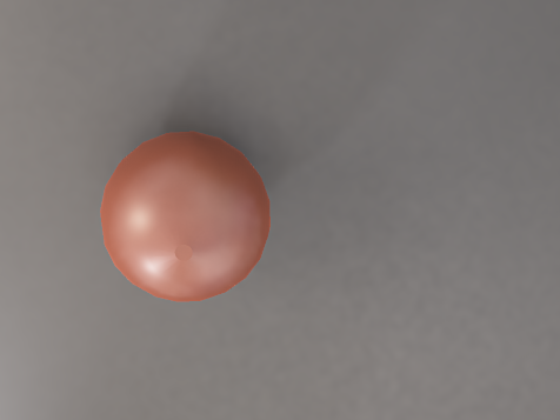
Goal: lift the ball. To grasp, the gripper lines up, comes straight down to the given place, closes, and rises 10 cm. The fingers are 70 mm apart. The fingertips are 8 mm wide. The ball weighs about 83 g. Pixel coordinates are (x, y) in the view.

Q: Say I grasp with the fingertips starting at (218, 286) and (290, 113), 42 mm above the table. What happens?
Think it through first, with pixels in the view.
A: Way in: a finger hits the ball at (210, 295).
Answer: A finger hits the ball on the way in.
